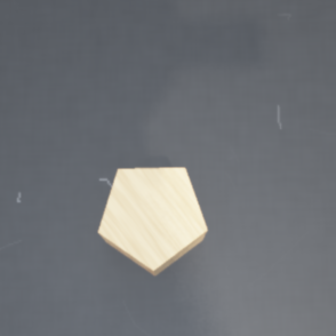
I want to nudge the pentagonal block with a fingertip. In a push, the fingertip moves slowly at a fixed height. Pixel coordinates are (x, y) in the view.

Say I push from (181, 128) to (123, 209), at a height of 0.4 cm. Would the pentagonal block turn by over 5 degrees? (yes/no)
yes
